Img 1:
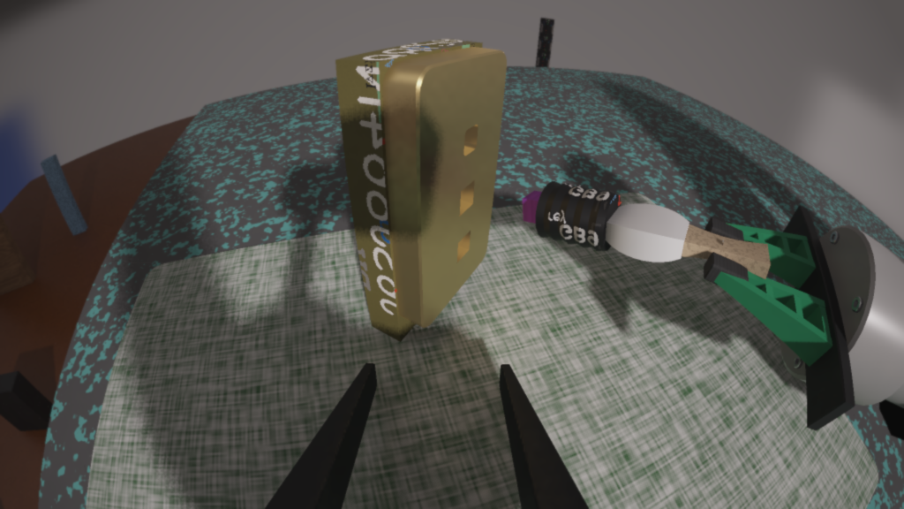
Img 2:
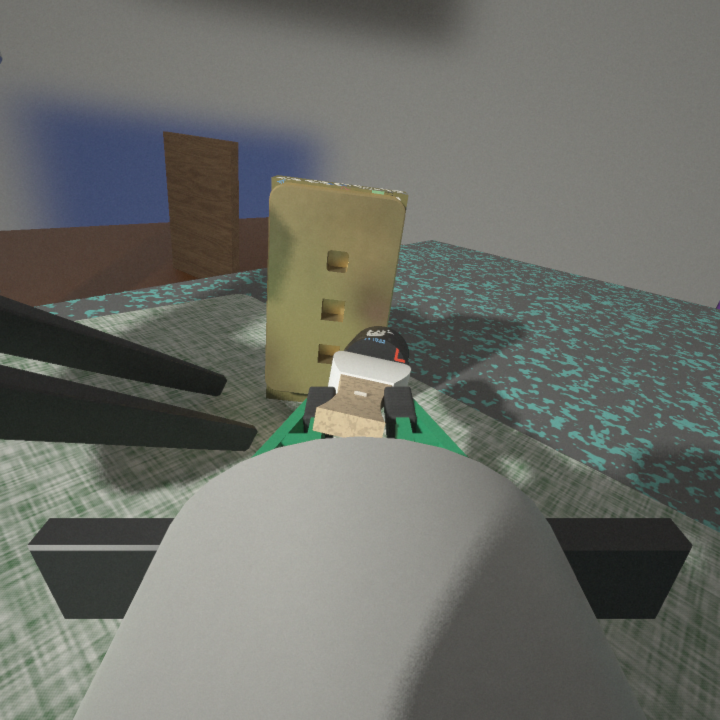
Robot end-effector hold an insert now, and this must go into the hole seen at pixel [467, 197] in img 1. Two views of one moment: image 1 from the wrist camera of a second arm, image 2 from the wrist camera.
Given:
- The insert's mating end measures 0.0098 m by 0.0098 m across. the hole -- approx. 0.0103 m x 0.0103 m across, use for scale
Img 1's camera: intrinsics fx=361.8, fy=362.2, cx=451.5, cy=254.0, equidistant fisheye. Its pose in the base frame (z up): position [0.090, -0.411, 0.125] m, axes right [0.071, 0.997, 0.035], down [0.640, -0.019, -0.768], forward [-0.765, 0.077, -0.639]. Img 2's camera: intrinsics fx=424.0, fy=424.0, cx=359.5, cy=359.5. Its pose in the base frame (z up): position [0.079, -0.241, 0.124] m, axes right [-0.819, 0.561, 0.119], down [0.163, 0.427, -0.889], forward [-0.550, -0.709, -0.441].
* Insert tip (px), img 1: (528, 205)
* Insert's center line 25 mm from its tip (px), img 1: (585, 216)
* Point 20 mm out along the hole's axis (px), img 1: (518, 215)
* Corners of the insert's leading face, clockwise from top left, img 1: (522, 198), (533, 191), (534, 211), (523, 220)
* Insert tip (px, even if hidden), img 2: (381, 349)
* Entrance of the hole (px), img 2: (332, 310)
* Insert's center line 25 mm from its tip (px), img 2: (376, 360)
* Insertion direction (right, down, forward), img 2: [0.00, -0.44, 0.90]
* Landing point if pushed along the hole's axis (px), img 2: (379, 334)
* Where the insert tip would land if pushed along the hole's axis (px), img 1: (491, 193)
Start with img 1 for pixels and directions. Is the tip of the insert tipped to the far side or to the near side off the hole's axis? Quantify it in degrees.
15° to the far side
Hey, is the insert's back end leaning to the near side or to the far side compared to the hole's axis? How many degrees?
15° to the near side
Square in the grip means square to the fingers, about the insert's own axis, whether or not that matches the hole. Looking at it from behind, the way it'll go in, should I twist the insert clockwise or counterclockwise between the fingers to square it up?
counterclockwise
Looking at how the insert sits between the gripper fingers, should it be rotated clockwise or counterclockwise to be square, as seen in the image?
Counterclockwise
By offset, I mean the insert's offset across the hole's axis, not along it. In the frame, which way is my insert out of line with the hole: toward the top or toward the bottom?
top
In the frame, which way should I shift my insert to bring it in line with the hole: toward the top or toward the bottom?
bottom
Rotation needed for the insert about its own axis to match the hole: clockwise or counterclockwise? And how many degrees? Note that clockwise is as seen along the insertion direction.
3° counterclockwise
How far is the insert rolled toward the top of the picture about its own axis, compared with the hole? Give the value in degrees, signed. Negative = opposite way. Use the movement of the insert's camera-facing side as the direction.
3
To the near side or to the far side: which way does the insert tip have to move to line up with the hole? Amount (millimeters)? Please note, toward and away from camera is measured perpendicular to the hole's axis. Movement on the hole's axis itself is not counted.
24.0 mm to the near side
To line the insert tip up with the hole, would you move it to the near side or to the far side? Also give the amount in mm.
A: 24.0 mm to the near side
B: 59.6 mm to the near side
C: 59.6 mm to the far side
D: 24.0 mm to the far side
A
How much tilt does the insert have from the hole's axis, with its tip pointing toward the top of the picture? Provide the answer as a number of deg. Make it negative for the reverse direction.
-7
